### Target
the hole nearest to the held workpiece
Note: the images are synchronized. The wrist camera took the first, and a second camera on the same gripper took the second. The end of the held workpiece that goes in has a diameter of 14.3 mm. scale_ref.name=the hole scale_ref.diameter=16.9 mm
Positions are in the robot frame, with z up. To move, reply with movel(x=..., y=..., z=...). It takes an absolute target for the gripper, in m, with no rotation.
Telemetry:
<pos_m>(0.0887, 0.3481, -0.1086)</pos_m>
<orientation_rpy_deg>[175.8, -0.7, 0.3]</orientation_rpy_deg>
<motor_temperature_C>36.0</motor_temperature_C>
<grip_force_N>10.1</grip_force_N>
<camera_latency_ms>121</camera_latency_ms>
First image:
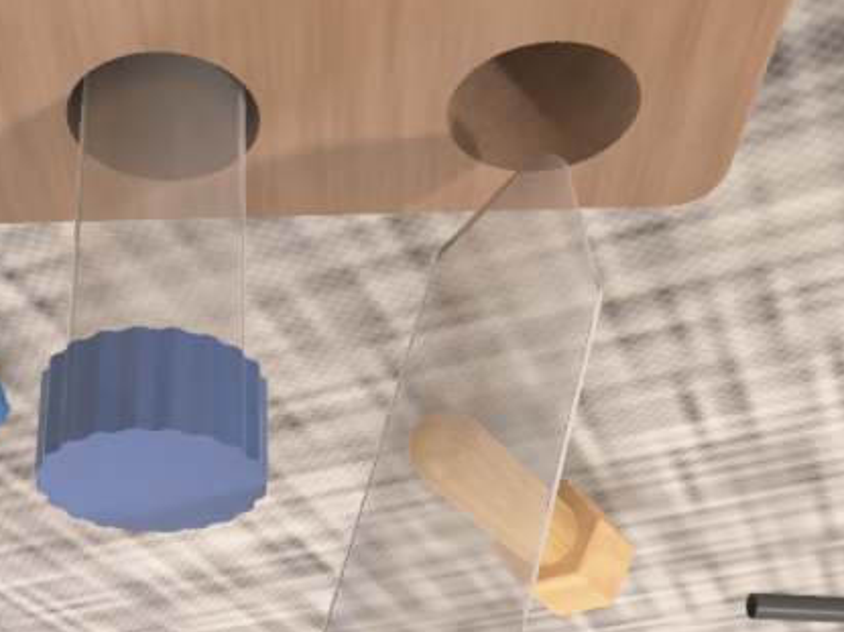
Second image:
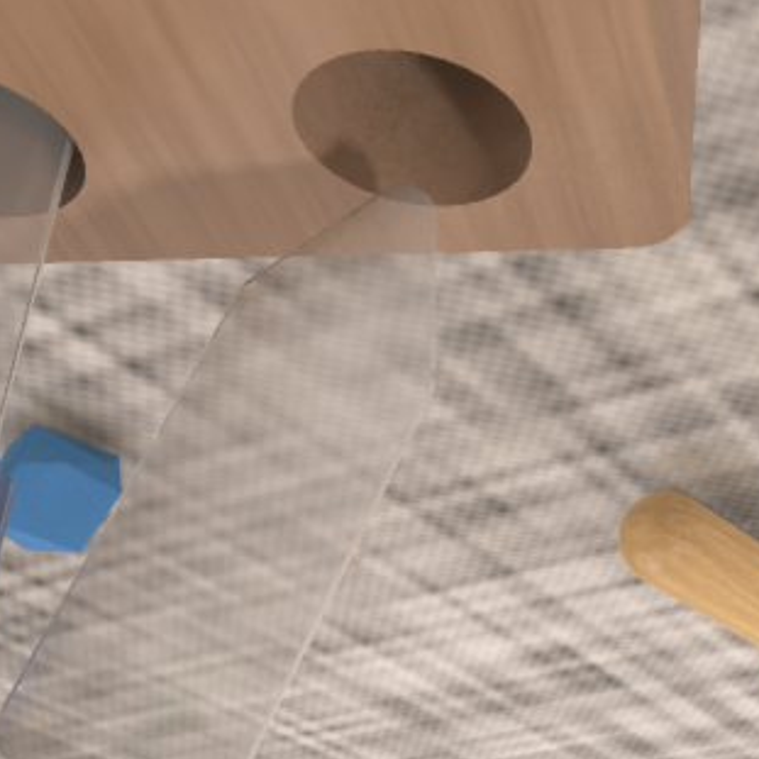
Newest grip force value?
10.1 N
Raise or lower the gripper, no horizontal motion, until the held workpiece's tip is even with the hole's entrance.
movel(x=0.0887, y=0.3481, z=-0.1137)
